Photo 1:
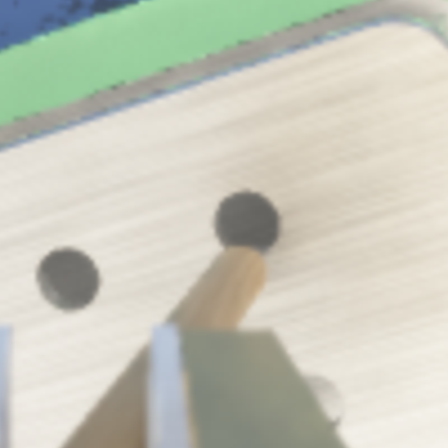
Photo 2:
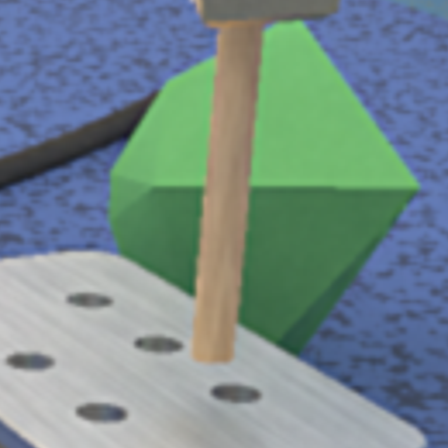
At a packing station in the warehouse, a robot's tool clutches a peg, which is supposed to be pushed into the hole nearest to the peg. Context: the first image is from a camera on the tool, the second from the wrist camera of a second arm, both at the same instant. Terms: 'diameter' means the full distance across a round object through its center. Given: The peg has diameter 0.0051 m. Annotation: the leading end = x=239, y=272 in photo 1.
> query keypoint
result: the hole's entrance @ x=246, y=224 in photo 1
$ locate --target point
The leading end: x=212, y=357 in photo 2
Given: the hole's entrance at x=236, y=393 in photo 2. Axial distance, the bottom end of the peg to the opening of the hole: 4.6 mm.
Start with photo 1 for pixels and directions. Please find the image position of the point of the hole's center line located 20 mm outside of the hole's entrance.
x=207, y=281

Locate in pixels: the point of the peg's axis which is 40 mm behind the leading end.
x=130, y=419

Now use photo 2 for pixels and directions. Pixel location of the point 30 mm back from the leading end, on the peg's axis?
x=234, y=105

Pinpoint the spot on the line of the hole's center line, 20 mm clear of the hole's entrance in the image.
x=252, y=232

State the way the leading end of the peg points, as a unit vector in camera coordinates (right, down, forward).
[-0.02, 0.92, 0.40]

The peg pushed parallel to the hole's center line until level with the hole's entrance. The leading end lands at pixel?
x=208, y=393

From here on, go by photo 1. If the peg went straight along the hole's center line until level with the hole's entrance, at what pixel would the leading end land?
x=248, y=259

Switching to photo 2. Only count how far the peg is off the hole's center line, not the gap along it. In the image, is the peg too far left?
Yes

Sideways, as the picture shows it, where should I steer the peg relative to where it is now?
Further right

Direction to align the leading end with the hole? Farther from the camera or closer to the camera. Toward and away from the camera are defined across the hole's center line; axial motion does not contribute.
farther

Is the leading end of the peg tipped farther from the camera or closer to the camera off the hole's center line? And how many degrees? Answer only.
closer, 1°

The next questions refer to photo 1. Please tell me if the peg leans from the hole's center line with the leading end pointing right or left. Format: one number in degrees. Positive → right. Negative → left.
1
